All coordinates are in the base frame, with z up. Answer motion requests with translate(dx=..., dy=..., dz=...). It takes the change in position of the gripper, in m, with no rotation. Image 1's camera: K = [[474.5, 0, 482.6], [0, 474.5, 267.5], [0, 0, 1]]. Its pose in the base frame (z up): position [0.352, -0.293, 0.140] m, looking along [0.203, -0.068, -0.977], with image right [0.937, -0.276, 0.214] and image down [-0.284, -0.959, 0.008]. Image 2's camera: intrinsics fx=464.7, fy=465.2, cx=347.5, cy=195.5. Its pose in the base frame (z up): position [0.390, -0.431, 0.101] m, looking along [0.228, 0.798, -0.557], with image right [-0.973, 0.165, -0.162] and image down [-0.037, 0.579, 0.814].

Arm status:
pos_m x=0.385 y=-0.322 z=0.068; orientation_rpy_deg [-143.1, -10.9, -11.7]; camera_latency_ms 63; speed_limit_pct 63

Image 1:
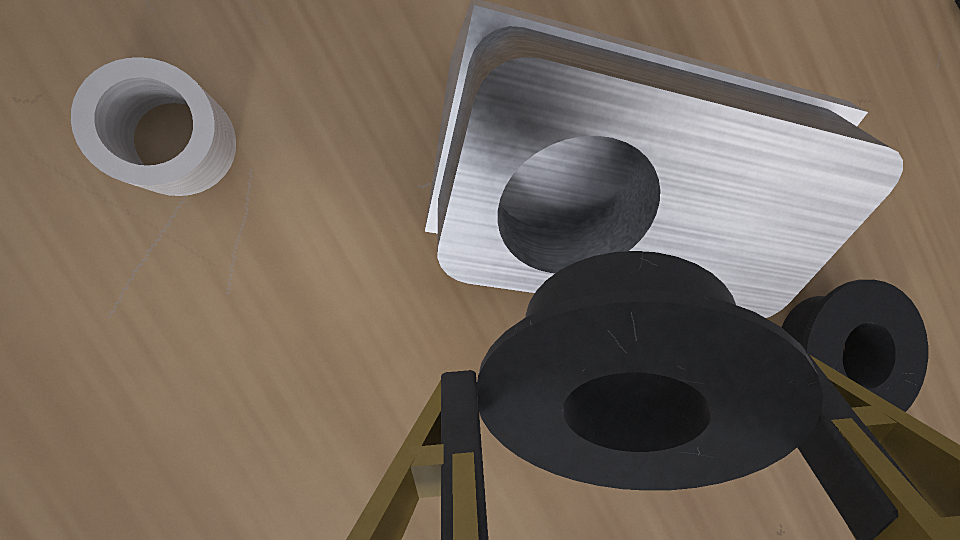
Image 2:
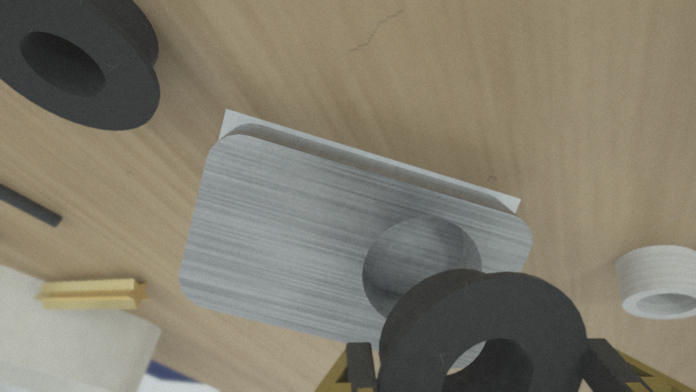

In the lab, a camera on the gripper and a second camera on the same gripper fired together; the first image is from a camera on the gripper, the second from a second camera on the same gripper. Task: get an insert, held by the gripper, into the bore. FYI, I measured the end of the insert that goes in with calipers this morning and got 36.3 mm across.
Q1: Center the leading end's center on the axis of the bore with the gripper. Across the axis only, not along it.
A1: translate(dx=-0.001, dy=0.001, dz=0.001)
